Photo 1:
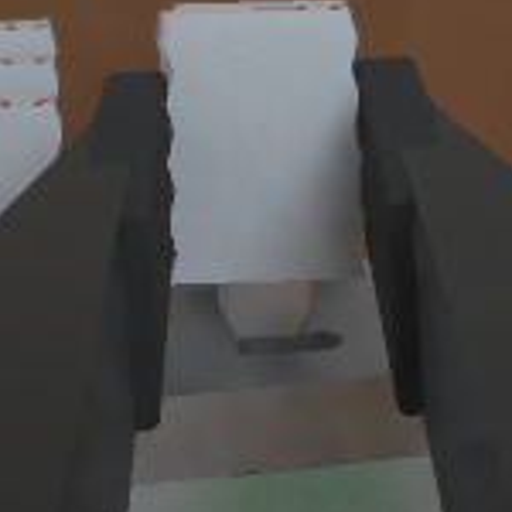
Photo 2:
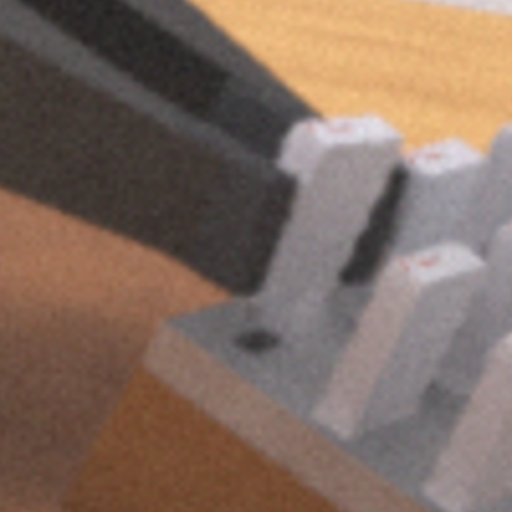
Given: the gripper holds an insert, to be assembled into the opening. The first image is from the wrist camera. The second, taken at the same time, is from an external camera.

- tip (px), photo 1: (269, 331)
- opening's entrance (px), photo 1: (289, 343)
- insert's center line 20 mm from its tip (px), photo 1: (263, 121)
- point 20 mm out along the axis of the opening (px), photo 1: (282, 137)
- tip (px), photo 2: (261, 316)
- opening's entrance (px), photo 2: (258, 340)
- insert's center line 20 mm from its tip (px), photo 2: (319, 198)
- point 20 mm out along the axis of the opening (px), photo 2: (315, 221)
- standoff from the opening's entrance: 2 mm
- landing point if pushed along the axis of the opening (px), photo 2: (255, 329)
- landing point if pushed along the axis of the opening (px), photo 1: (270, 354)
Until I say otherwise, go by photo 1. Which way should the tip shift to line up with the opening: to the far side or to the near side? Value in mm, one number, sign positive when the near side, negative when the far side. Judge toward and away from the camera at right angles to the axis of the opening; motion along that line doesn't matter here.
-2
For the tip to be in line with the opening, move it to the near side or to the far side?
far side
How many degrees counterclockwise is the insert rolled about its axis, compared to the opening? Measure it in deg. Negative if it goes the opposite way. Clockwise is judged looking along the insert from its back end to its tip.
-8.2
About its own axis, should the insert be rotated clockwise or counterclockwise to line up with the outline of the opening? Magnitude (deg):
8.2° counterclockwise
